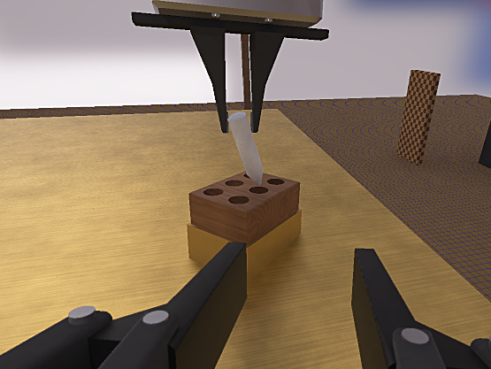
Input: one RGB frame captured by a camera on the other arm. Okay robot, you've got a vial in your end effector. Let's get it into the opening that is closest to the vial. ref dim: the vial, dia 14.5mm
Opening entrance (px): [258, 190]
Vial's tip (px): [259, 183]
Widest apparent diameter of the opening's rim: 19 px
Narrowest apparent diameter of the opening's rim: 7 px
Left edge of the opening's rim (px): [249, 189]
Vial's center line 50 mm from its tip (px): [241, 132]
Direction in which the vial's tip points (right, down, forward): [0.21, 0.77, 0.60]
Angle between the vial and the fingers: 23 degrees
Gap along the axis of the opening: 6.0 mm
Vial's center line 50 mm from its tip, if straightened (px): [259, 126]
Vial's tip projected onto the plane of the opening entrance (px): [258, 190]

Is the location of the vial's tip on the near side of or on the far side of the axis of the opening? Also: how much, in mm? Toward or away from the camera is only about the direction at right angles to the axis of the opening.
Can't tell exactly from this view: somewhere between 7.0 mm to the near side and 4.0 mm to the far side. A closer look or another angle would help.

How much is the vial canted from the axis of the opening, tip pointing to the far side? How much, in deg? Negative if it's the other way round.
13
